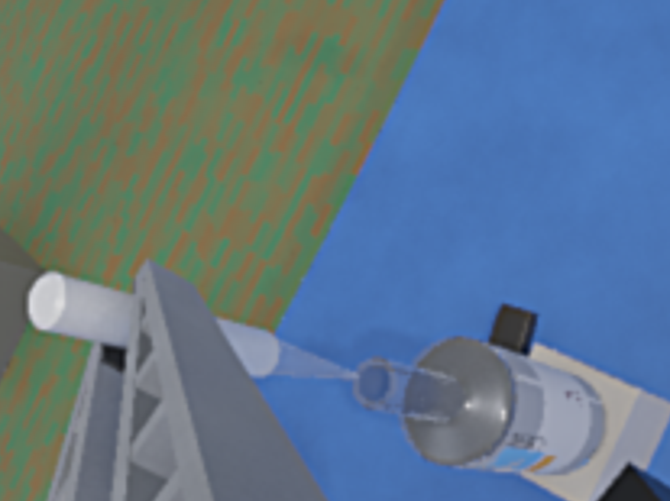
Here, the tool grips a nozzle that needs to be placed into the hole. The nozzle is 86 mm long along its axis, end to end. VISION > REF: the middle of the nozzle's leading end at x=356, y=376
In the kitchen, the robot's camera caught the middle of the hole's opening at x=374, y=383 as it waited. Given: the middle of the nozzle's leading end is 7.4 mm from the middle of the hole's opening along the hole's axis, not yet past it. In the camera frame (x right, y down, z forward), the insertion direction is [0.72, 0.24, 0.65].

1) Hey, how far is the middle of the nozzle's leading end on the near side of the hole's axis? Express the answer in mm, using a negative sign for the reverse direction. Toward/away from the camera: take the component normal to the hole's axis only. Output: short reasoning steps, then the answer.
Tip at x=356, y=376, hole at x=374, y=383
Gap along the axis ≈ 7.4 mm
Pushed straight in, it lands at x=374, y=380
Its miss has a component of 0.5 px to the far side
Scale that way ≈ 3.66 px/mm
Offset = 0.5 / 3.66 = 0.1 mm
Answer: -0.1

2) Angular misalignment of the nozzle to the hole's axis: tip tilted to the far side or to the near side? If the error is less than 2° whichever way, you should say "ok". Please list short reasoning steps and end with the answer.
Tip at x=356, y=376
50 mm back along its center line: x=202, y=339
If it were straight, that would be at x=202, y=339
The difference has a component of 0.0 px to the far side
At about 3.98 px/mm, that's 0.0 / 3.98 = 0.0 mm
Its tail end leans asin(0.0 / 50) = 0° that way
Answer: ok
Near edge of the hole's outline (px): x=389, y=386
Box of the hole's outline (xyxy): [358, 364, 390, 402]
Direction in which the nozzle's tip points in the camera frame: [0.72, 0.24, 0.65]
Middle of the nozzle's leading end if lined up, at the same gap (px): x=356, y=379
